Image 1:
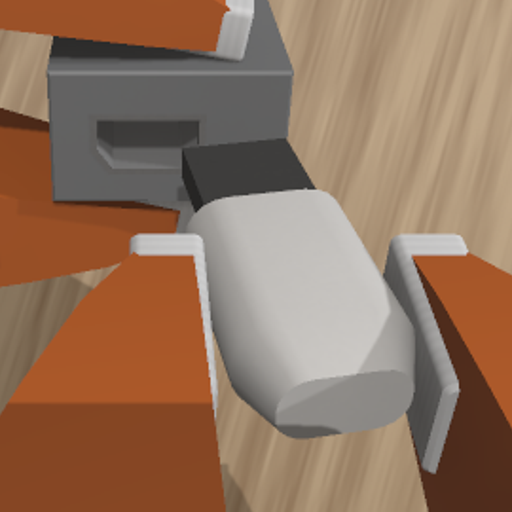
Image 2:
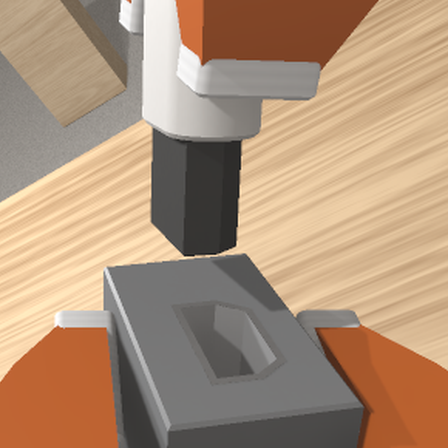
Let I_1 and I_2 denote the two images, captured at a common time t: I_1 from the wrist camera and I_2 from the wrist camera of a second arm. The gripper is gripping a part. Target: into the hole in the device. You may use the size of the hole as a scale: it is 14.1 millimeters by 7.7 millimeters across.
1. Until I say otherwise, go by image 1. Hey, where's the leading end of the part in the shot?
(232, 165)
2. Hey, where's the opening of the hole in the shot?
(147, 144)
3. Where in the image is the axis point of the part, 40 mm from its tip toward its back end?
(339, 392)
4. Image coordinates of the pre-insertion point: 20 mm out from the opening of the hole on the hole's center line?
(150, 226)
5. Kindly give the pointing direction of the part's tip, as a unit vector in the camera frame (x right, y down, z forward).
[-0.16, -0.50, 0.85]
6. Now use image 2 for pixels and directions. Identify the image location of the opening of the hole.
(228, 337)
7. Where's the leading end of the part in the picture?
(193, 237)
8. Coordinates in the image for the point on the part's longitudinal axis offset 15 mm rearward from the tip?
(198, 118)
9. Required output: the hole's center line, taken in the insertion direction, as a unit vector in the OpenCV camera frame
[0.03, 0.90, 0.43]
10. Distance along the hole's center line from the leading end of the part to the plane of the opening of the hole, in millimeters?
7.7 mm
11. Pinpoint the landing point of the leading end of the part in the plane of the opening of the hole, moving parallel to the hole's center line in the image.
(191, 289)
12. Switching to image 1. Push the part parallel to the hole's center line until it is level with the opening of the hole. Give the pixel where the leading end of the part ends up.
(227, 137)
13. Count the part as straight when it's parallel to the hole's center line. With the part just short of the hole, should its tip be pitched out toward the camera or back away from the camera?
Back away from the camera
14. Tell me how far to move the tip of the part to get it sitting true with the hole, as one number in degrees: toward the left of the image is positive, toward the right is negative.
-9°
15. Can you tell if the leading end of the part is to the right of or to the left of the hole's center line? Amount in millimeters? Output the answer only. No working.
right, 11.1 mm
